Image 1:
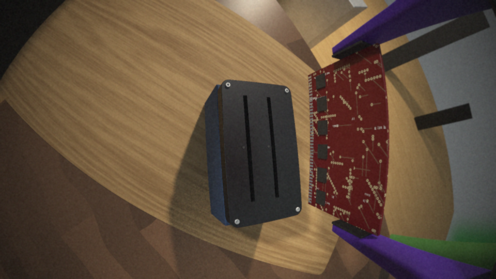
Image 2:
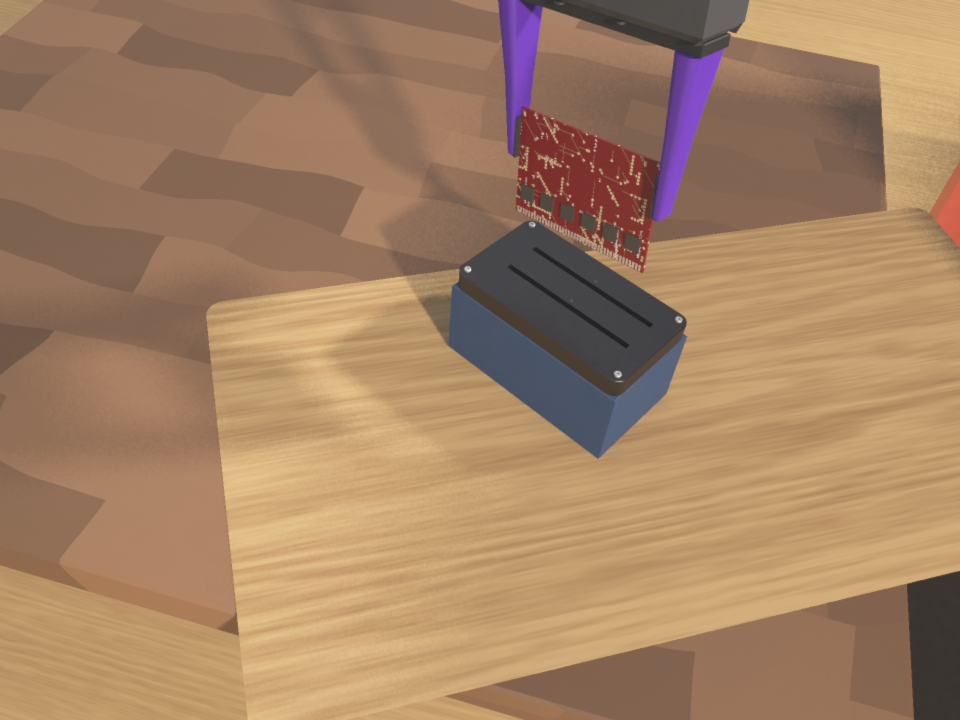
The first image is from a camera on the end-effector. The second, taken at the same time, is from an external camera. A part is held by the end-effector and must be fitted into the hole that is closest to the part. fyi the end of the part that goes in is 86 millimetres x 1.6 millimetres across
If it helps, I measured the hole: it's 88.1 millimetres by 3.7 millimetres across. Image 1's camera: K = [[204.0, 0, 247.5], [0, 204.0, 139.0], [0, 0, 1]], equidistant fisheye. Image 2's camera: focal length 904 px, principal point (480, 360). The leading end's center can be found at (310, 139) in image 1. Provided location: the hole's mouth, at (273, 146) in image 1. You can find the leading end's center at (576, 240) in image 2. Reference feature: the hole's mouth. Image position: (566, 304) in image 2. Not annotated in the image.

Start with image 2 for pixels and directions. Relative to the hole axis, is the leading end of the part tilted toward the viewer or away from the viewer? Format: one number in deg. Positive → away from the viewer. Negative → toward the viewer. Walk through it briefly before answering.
If it were straight, the part would be seen about 49° from end-on
It's seen about 59° from end-on
Its rear end leans 59 - 49 = 10° away from the viewer, so its leading end points toward the viewer
=> -10
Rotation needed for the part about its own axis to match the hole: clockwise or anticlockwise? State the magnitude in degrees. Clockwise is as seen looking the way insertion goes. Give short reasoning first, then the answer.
Across its leading end, its midline runs from (519, 211) to (639, 271)
Matched to the hole, that would run from (517, 212) to (640, 270)
So it's rolled about 1° clockwise
=> anticlockwise, 1 degree
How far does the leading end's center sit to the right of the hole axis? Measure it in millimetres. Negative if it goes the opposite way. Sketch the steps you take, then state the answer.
Leading end at (576, 240), hole at (566, 304)
Gap along the axis ≈ 48.6 mm
Pushed straight in, it lands at (563, 303)
Its miss has a component of 2.6 px to the left
Scale that way ≈ 1.76 px/mm
Offset = 2.6 / 1.76 = 1.5 mm
=> -1.5
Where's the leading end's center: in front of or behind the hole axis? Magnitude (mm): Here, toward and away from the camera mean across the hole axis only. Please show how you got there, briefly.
Image 2: leading end at (576, 240), hole at (566, 304)
Image 1: leading end at (310, 139), hole at (273, 146)
Let g be the gap along the axis, d the offset away from image 2's camera, and s the offset to the right in image 2
s ≈ -1.5 mm
In image 2 it looks 34.6 mm out along the axis: 0.71 g + 0.71 d = 34.6
In image 1 it looks 25.1 mm out along the axis: 0.51 g - 0.8 d - 0.31 s = 25.1
Solving: g = 48.6 mm, d = 0.2 mm
=> behind, 0.2 mm
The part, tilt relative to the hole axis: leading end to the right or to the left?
right
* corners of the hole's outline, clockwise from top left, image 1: (266, 97), (270, 97), (279, 197), (275, 197)
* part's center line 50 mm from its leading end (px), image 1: (370, 139)
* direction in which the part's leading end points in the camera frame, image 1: [-0.29, 0.00, 0.96]
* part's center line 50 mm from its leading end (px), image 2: (587, 153)
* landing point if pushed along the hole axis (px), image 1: (273, 148)
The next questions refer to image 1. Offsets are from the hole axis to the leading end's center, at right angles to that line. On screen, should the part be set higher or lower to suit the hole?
higher
